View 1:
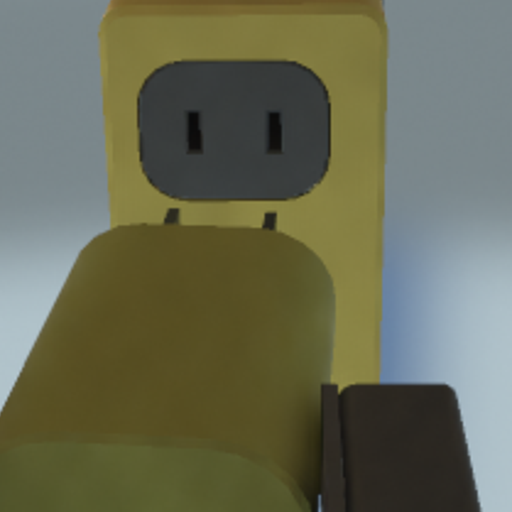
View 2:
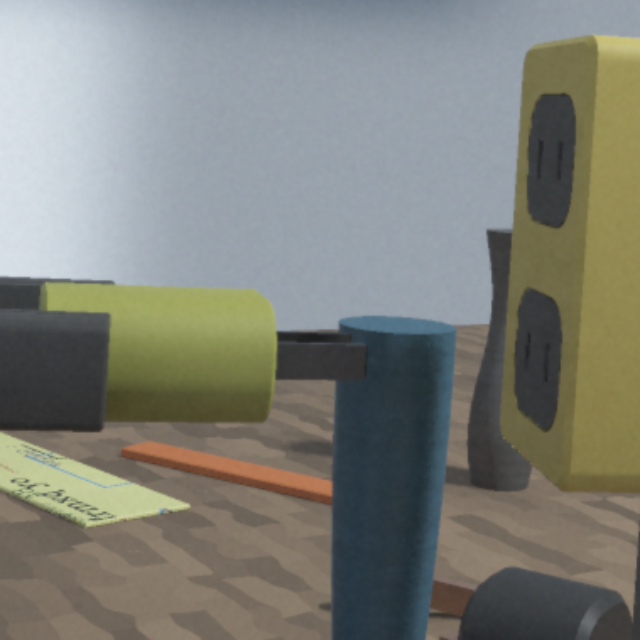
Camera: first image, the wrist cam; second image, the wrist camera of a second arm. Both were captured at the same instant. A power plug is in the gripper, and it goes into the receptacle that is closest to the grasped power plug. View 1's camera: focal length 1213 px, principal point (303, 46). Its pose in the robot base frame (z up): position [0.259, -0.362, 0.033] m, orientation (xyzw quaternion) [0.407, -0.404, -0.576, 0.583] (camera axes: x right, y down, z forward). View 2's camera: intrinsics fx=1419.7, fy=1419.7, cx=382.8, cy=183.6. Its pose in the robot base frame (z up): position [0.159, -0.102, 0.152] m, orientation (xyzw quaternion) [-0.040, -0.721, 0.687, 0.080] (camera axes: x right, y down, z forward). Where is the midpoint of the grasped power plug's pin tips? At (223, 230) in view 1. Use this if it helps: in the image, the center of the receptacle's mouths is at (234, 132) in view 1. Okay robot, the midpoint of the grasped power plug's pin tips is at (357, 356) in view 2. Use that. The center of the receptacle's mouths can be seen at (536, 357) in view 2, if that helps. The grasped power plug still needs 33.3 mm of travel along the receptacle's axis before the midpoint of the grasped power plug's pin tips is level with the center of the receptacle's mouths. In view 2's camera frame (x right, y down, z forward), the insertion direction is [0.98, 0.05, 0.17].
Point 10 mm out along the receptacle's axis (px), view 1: (231, 159)
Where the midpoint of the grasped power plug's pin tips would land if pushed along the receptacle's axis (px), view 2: (536, 362)
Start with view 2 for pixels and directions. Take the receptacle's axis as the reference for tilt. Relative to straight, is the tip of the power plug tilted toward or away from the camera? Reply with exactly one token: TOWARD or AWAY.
AWAY
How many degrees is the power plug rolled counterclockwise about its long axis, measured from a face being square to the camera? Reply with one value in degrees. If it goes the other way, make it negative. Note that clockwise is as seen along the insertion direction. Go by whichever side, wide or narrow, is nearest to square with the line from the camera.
-10
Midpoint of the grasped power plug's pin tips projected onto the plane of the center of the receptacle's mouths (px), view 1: (234, 127)
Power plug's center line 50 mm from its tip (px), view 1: (149, 493)
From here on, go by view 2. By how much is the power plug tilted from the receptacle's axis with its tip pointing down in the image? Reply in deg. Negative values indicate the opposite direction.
-1
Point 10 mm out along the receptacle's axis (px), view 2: (483, 355)
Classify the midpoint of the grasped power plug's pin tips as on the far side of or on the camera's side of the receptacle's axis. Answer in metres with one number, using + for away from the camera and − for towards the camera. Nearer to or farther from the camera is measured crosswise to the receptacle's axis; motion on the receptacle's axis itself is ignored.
0.000
